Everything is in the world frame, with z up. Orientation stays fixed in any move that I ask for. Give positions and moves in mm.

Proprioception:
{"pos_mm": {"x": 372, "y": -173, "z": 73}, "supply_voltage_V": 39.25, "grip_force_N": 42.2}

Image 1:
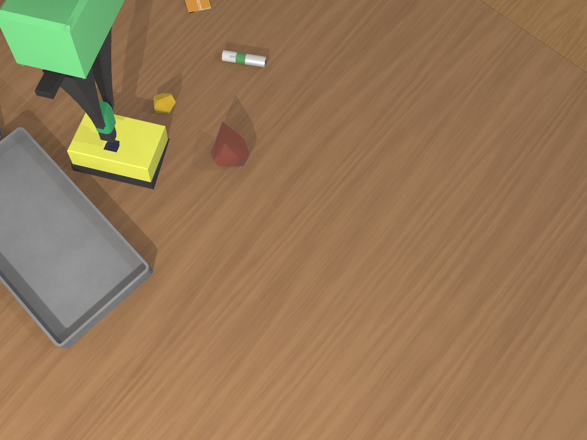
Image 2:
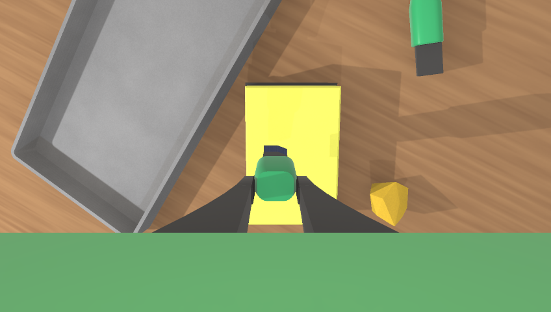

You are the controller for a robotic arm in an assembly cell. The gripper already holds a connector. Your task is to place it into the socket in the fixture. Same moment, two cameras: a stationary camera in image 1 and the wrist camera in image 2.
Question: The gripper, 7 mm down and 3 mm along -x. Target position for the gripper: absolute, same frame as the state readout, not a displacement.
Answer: {"x": 369, "y": -173, "z": 66}
